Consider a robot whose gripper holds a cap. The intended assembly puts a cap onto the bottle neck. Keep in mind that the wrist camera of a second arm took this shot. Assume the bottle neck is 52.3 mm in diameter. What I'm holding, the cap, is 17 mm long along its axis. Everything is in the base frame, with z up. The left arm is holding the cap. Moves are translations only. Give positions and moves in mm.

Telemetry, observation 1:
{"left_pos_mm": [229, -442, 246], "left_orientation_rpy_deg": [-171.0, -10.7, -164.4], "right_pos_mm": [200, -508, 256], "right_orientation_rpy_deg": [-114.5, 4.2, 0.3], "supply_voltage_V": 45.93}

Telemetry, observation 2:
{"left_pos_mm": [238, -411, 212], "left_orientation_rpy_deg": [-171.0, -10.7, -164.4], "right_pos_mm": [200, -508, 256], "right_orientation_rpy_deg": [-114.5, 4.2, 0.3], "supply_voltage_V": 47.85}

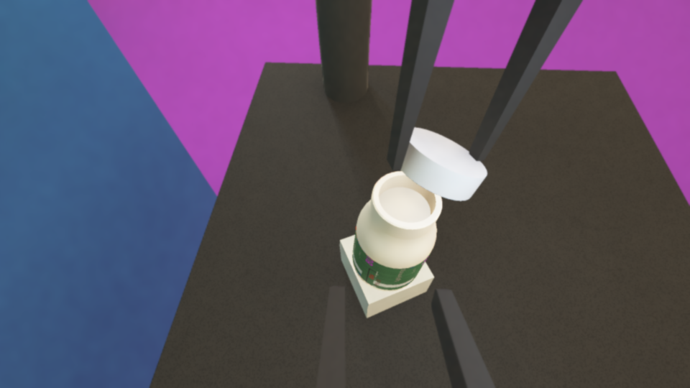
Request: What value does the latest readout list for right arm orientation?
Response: [-114.5, 4.2, 0.3]
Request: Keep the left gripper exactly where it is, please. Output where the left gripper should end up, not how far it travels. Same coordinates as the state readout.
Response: [238, -411, 212]
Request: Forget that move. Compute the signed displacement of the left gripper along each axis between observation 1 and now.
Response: [9, 31, -34]
